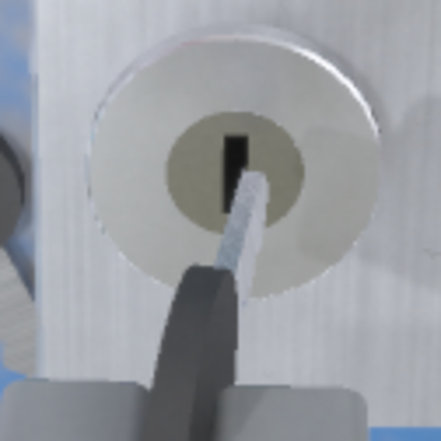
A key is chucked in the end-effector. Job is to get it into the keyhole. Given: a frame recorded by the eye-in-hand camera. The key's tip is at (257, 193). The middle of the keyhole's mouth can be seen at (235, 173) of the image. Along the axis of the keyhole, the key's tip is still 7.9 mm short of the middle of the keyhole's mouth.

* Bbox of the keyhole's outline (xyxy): [222, 134, 248, 212]
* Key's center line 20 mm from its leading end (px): (217, 338)
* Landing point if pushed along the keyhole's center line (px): (256, 147)
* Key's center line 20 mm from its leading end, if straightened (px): (261, 344)
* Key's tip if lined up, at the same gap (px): (234, 221)

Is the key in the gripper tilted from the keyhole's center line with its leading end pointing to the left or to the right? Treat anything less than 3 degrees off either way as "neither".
Right

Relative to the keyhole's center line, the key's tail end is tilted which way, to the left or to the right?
Left

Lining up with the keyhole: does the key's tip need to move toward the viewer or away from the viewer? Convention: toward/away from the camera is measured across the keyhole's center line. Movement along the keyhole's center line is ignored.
Away

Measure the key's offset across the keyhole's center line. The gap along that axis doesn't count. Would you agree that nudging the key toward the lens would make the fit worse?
Yes

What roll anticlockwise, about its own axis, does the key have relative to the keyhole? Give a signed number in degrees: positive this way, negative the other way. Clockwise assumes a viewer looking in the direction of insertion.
0
